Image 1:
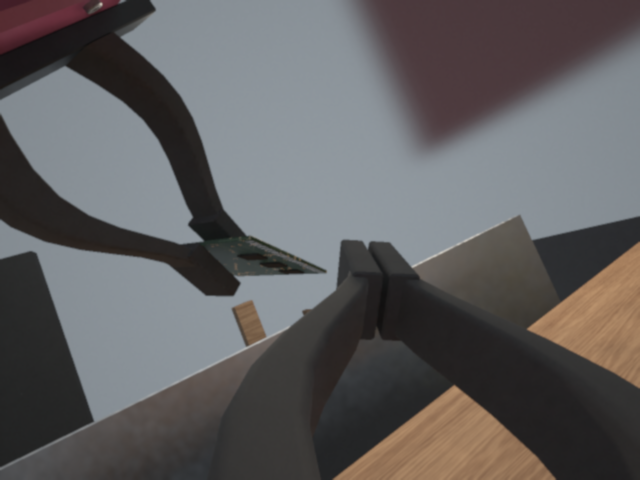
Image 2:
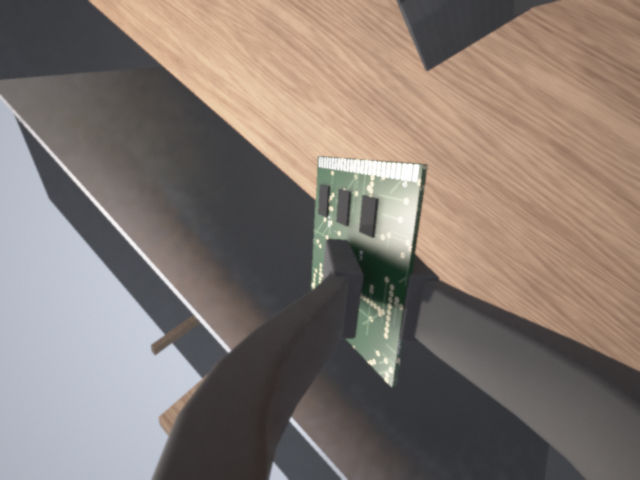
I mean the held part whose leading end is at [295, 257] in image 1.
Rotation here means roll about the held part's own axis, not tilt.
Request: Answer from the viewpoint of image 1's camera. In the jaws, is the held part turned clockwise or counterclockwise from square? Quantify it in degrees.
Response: 24° counterclockwise
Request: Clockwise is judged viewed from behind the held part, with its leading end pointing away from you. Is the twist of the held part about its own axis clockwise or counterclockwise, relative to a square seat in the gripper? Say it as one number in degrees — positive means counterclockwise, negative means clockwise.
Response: -24
